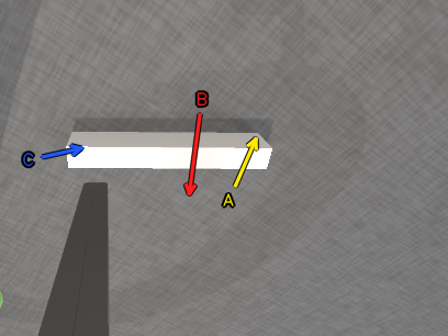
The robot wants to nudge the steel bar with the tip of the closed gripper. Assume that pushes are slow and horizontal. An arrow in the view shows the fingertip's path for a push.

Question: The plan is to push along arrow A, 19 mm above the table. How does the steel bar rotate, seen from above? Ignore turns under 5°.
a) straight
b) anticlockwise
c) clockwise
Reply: b
